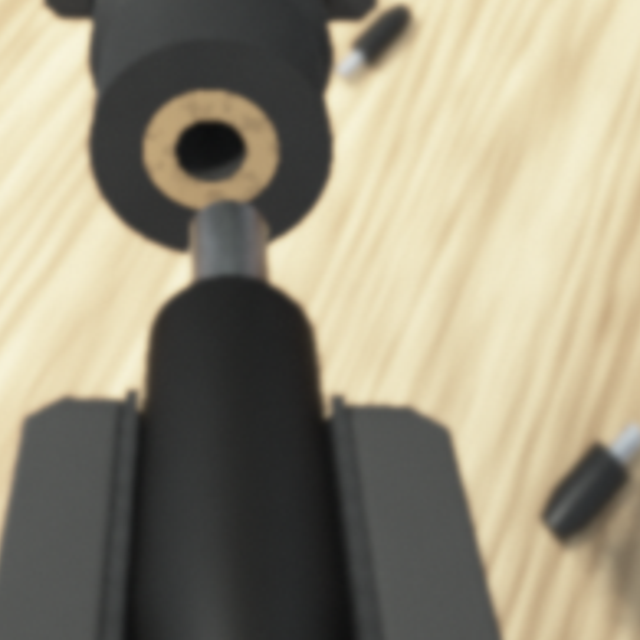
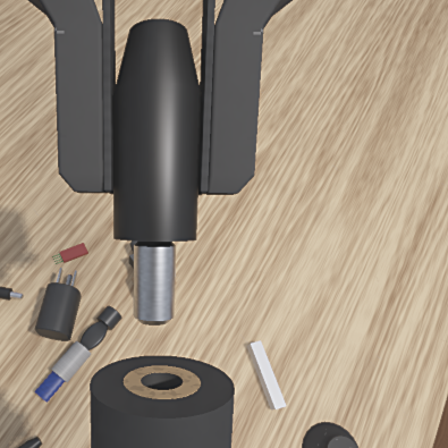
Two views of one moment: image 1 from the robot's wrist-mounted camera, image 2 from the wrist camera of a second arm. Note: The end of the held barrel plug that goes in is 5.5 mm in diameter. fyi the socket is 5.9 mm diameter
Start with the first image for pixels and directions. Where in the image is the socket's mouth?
(210, 150)
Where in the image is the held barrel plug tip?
(228, 224)
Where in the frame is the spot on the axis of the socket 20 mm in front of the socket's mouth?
(211, 354)
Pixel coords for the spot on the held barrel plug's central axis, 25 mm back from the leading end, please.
(238, 576)
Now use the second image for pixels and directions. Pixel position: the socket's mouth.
(161, 380)
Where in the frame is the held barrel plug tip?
(153, 321)
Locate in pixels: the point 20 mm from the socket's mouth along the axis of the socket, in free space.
(164, 235)
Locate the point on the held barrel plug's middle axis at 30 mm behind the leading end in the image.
(157, 79)
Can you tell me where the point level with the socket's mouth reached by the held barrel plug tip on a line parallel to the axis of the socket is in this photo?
(152, 380)
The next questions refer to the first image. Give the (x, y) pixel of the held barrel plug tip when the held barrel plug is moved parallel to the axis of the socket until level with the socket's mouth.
(226, 150)
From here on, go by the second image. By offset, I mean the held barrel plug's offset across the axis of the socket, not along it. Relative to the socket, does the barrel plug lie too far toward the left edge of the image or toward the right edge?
It lies too far toward the left edge.
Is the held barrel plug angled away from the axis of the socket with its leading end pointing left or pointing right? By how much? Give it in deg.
0°
